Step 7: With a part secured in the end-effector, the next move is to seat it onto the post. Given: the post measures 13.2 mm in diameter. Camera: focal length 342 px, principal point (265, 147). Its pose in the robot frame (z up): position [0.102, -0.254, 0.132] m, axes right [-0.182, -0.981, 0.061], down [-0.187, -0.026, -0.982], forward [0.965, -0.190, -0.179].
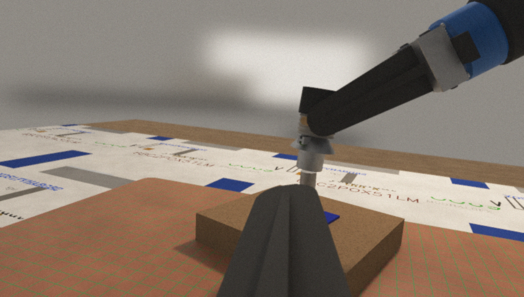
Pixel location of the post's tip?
(308, 171)

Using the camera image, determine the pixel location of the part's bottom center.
(308, 168)

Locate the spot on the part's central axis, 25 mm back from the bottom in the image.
(315, 136)

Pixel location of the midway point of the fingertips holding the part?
(309, 125)

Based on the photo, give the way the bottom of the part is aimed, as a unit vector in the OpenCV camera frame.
[-0.16, 0.97, 0.16]

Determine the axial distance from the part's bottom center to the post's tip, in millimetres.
7

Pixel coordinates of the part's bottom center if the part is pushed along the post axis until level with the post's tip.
(308, 178)

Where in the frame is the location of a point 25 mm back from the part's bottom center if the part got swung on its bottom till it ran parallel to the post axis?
(311, 135)

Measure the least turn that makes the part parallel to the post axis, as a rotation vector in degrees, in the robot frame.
[-6, 0, 0]

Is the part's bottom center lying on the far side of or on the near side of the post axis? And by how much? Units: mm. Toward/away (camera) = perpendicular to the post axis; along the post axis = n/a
Hard to tell from this view: somewhere between 29 mm to the near side and 14 mm to the near side. I'd look again from closer, or from another side.

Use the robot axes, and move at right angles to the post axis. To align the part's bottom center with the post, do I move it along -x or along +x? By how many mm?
20 mm +x
